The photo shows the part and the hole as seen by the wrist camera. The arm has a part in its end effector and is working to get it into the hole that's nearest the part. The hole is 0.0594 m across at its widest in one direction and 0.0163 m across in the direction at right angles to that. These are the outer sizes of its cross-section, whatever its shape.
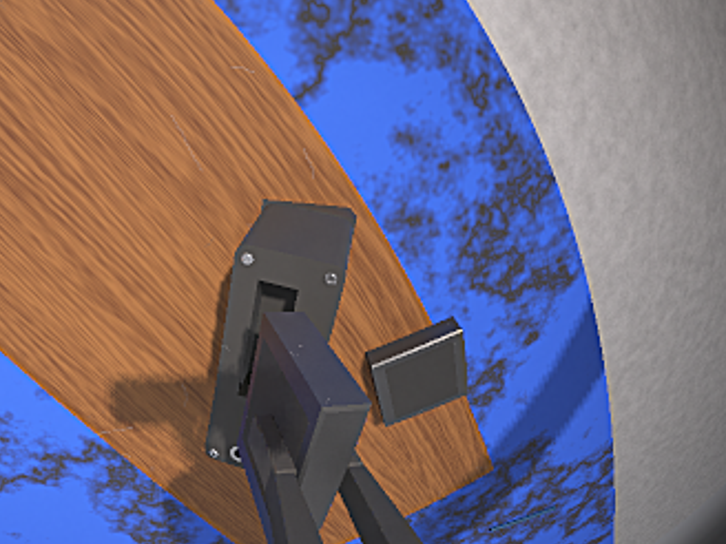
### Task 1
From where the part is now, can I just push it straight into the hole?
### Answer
No. Swing the part's rear end 28.0 degrees left and 11.1 degrees to the far side, pivoting on its leading end. Shift the part 5.9 mm left and 7.0 mm to the far side. Then slide it straight in.

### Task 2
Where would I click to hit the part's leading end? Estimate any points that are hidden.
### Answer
(268, 382)

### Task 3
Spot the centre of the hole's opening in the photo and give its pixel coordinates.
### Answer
(265, 347)

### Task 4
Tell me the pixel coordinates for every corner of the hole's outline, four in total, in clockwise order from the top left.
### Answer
(258, 279), (298, 289), (271, 405), (237, 394)

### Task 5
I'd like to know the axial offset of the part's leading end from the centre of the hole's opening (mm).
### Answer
29.2

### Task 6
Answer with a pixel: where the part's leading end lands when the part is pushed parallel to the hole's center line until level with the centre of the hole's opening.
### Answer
(284, 339)

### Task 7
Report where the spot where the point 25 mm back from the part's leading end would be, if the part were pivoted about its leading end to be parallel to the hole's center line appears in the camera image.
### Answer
(249, 427)
